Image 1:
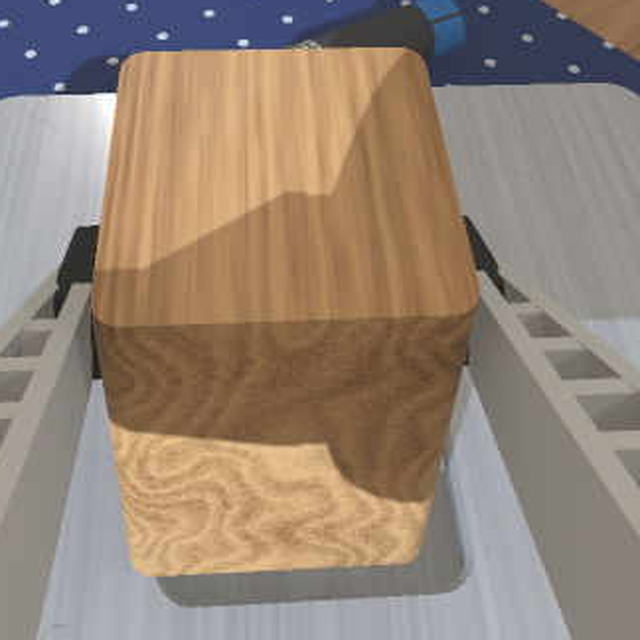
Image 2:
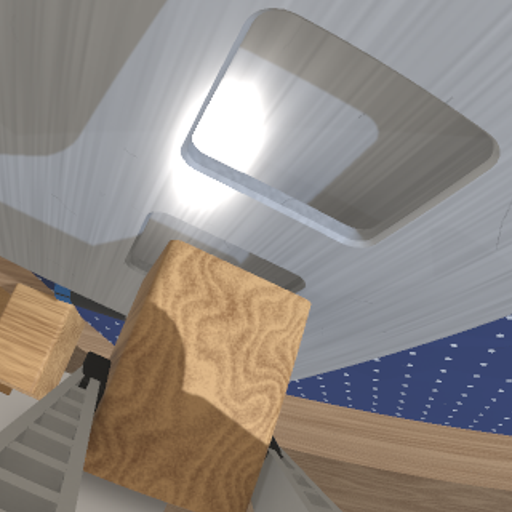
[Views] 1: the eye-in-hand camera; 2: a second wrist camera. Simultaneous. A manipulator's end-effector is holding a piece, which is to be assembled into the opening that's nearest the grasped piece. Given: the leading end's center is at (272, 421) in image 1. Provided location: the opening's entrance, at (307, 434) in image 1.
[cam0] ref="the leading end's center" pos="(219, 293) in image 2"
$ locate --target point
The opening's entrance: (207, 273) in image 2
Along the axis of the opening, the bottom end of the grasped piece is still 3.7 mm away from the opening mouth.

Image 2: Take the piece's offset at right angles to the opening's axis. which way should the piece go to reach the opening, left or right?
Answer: left
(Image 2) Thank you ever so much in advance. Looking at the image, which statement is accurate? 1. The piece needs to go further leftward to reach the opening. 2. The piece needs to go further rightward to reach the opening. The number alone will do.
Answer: 1
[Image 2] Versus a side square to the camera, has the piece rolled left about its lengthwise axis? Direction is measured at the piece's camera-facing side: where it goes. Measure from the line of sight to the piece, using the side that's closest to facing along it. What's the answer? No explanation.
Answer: No
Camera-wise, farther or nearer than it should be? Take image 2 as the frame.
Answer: Farther
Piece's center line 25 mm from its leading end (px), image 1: (275, 324)
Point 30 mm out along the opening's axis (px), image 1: (315, 319)
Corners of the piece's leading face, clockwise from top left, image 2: (172, 236), (315, 303), (254, 334), (140, 283)
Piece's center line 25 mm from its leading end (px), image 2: (189, 376)
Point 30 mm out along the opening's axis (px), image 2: (169, 373)
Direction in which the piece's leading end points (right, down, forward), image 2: [0.34, -0.83, 0.44]
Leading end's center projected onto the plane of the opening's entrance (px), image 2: (223, 281)
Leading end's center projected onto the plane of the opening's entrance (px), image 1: (272, 434)
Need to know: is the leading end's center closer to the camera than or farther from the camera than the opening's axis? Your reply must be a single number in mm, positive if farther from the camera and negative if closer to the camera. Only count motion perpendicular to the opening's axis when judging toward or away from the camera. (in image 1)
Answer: 0
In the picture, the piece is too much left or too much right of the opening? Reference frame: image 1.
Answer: Too much left
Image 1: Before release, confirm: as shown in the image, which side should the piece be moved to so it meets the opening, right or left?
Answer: Right
